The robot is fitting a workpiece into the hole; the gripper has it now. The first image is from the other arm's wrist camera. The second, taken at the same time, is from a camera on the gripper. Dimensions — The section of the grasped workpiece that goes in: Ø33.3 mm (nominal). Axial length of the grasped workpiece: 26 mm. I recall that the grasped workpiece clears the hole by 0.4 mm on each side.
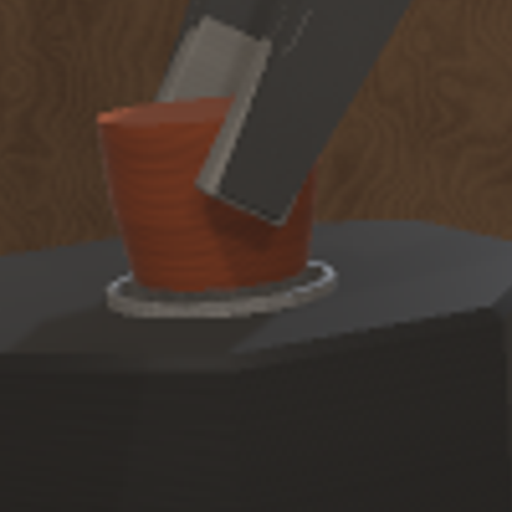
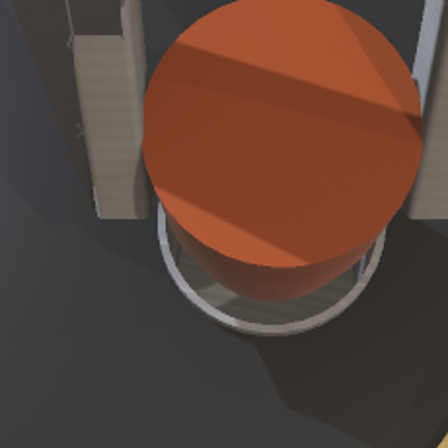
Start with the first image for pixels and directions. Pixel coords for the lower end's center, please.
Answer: (220, 272)
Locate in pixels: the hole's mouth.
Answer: (220, 280)
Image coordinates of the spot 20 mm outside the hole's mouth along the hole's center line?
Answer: (210, 156)
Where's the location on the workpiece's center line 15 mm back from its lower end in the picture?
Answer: (213, 179)
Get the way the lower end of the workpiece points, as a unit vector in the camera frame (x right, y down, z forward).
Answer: [0.08, 0.98, 0.20]
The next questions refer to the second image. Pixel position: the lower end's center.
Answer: (272, 215)
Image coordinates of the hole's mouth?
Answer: (271, 219)
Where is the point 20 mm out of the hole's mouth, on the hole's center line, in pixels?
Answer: (278, 159)
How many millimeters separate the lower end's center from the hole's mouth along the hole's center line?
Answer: 1.3 mm
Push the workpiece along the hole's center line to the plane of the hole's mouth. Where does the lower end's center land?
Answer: (271, 218)
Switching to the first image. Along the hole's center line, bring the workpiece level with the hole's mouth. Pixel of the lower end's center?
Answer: (221, 280)
